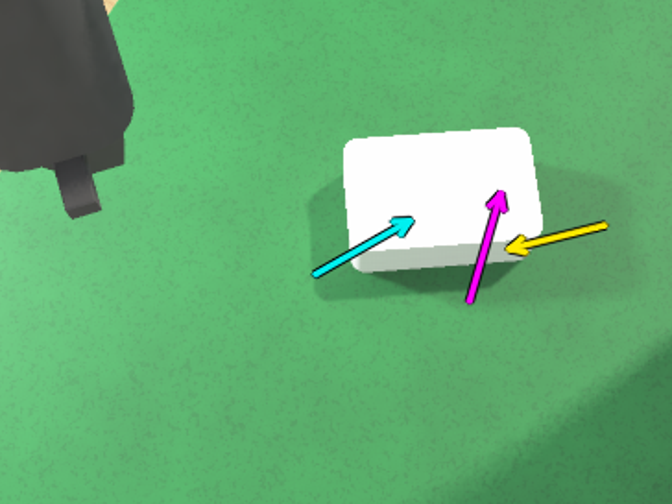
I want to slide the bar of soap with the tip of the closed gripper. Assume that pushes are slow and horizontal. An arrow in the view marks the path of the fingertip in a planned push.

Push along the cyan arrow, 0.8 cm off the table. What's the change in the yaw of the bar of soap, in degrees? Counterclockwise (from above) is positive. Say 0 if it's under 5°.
0
